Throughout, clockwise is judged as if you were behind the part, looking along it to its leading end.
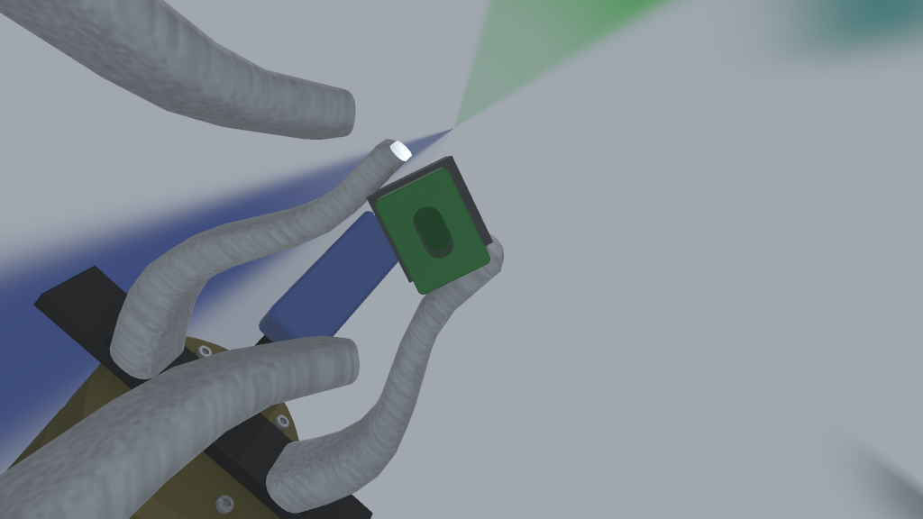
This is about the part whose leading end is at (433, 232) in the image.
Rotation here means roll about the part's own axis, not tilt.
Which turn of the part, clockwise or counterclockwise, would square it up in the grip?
clockwise
